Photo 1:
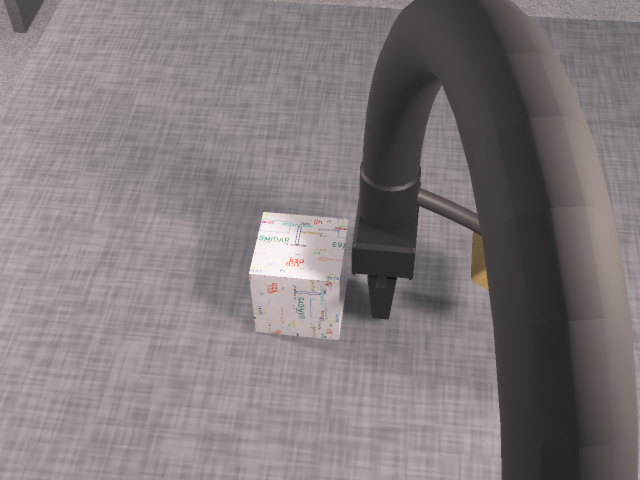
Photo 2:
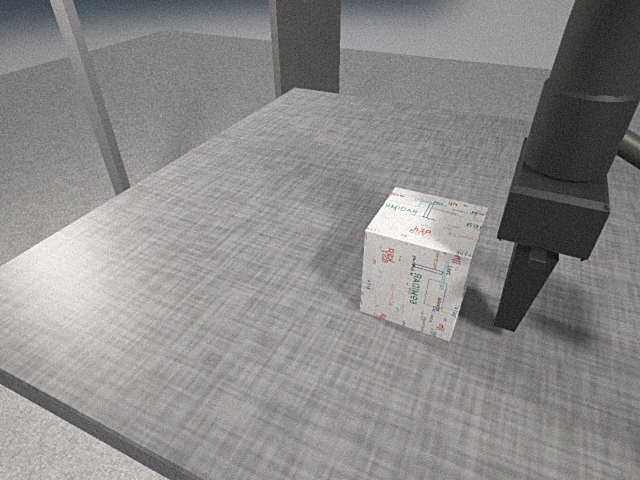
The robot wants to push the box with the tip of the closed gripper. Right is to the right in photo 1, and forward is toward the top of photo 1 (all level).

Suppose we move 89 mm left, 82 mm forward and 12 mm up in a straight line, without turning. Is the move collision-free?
No.
